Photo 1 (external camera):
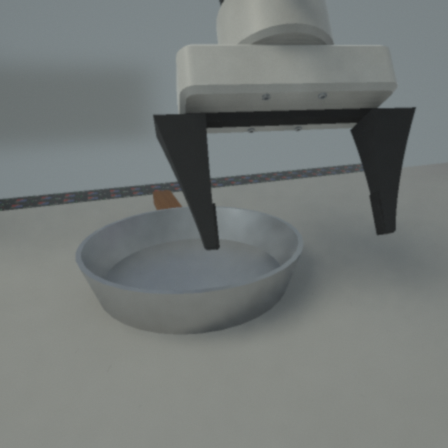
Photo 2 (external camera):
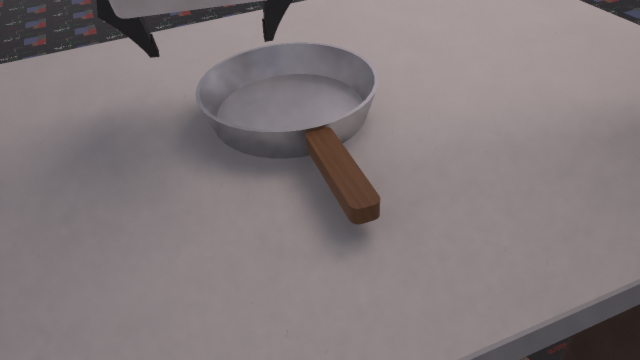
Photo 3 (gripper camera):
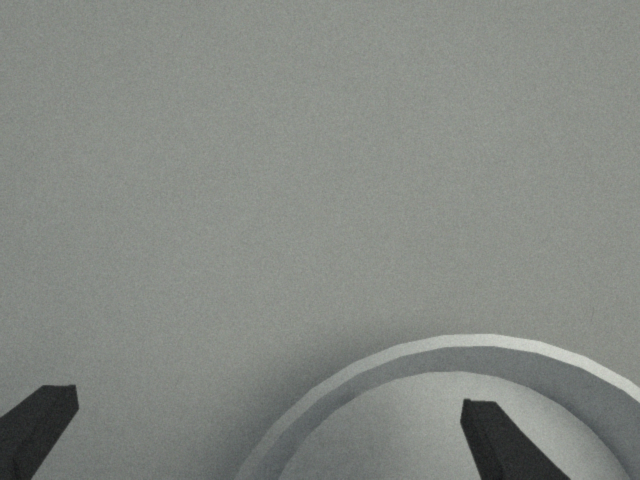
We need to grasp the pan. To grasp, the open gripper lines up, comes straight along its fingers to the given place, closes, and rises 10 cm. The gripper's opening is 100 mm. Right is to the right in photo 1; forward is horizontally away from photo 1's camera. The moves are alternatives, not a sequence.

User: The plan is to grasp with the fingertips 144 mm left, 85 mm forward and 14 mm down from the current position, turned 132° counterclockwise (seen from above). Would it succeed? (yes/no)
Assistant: no

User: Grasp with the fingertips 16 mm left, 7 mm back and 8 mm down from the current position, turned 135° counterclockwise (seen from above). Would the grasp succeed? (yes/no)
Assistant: no

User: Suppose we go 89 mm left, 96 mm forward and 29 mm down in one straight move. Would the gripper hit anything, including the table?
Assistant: Yes.

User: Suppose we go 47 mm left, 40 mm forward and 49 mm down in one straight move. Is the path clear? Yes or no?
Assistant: No

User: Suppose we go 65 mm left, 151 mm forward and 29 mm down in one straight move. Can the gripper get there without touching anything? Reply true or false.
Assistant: false
